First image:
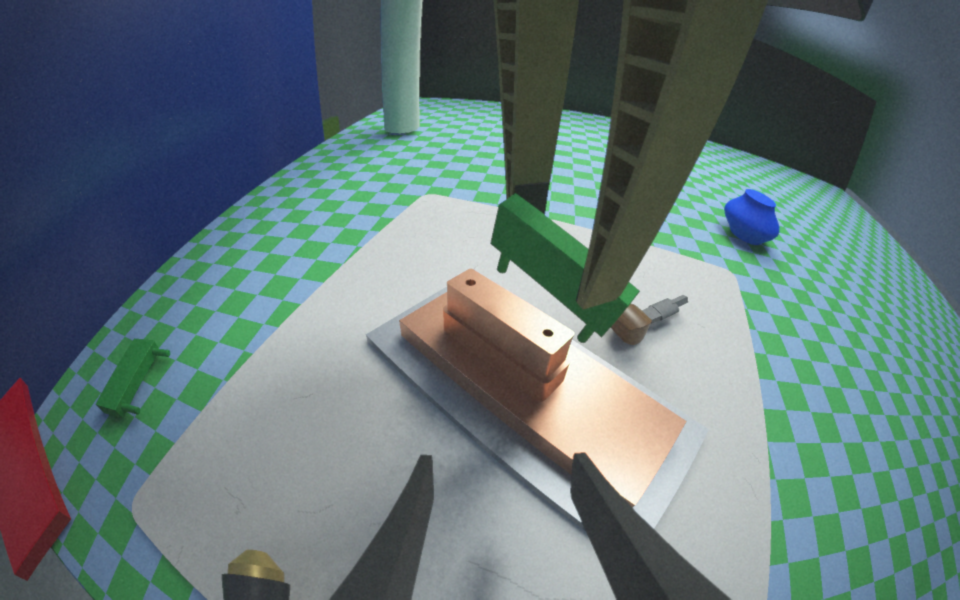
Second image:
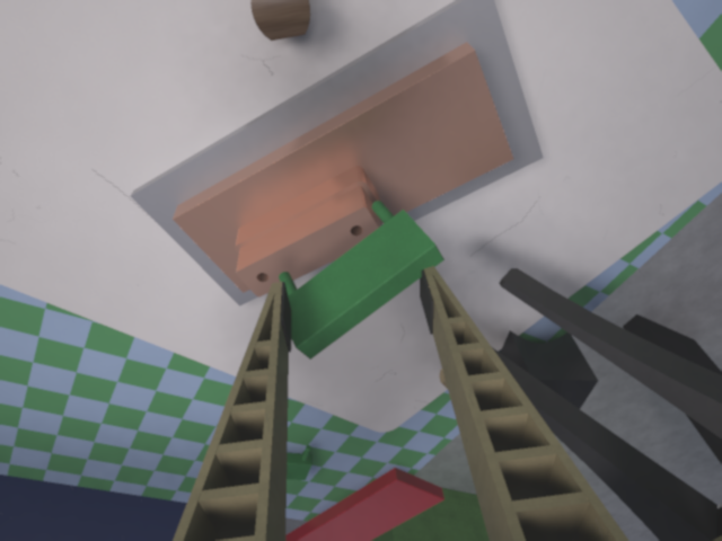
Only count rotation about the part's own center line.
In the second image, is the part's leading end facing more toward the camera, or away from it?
away
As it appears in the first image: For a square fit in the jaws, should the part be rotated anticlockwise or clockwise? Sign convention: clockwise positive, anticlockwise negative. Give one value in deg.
25
